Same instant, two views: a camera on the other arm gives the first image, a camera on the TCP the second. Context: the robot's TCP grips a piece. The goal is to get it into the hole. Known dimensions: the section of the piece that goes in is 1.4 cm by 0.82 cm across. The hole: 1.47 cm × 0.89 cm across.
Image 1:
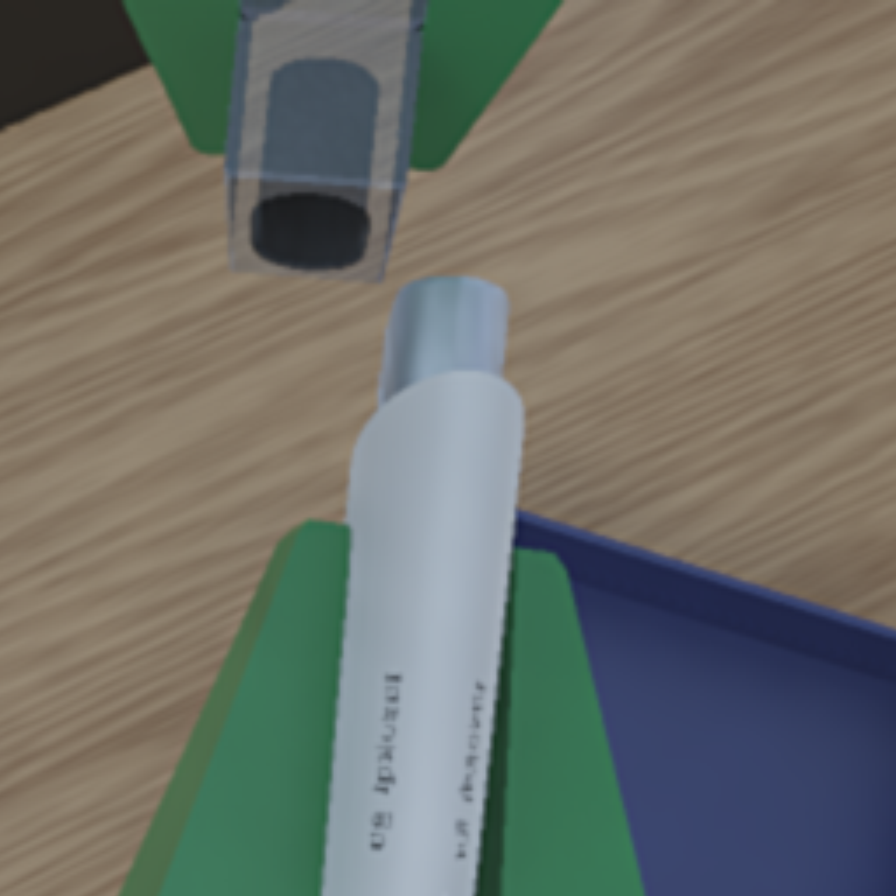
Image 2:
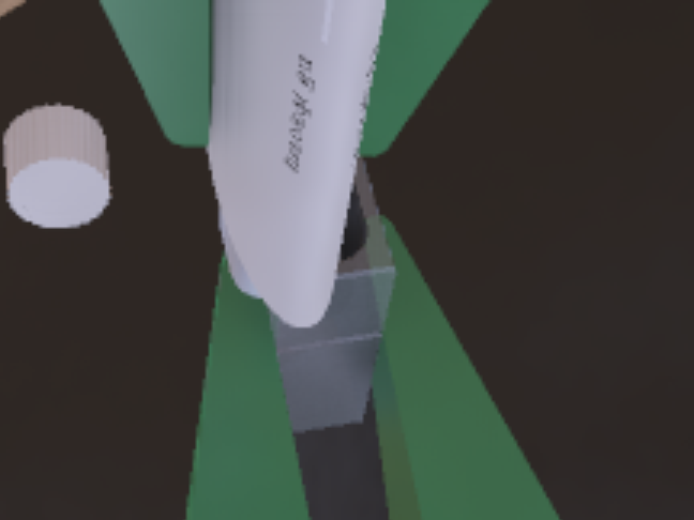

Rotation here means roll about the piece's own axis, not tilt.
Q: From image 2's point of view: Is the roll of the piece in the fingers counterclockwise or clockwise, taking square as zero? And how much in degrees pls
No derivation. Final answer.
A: 15° counterclockwise
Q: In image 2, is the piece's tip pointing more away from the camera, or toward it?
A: away
